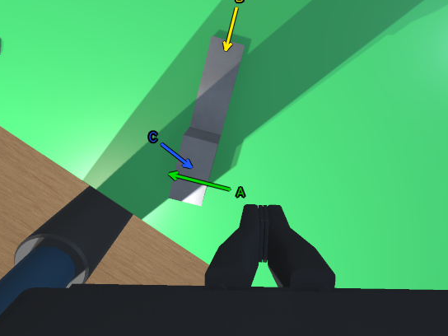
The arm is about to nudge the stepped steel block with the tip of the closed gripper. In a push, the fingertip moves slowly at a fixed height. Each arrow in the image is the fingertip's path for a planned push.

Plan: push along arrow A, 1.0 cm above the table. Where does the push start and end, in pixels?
From [229, 189] to [169, 174]

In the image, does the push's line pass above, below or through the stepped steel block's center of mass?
Below it

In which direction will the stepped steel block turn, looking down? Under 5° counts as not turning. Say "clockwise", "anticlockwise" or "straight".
clockwise
